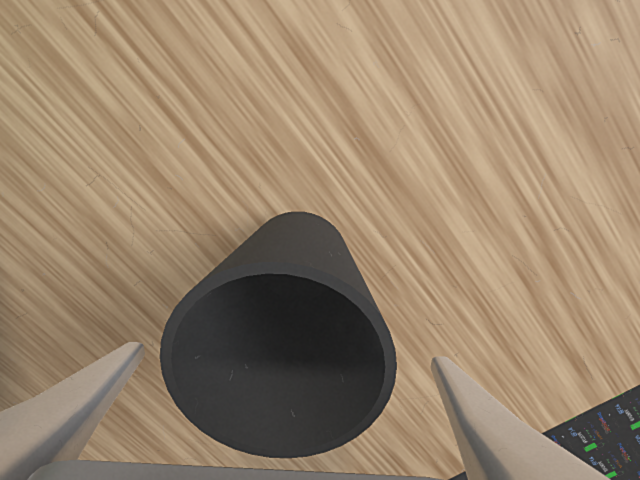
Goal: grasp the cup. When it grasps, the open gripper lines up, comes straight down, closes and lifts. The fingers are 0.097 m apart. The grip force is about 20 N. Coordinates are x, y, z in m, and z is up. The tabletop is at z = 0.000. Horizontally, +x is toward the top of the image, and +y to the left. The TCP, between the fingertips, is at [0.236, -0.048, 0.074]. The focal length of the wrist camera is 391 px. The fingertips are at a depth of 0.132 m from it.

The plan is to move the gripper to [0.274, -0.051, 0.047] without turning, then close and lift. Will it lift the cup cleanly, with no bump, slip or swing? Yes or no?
No

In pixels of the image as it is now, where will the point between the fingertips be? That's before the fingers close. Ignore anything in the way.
[299, 227]

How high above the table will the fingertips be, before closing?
0.047 m
